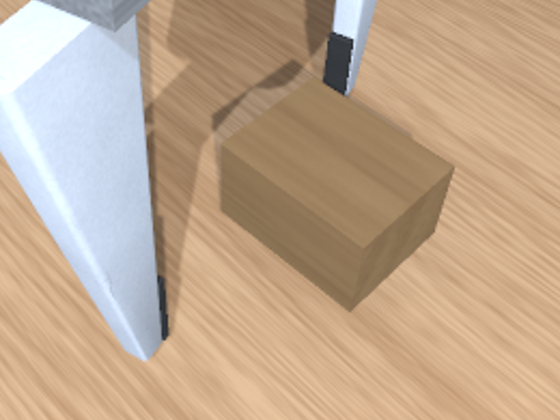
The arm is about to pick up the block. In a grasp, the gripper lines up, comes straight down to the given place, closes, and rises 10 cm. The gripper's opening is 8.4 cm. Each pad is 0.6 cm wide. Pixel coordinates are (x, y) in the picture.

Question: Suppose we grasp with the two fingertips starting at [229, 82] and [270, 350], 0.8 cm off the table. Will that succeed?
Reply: No.
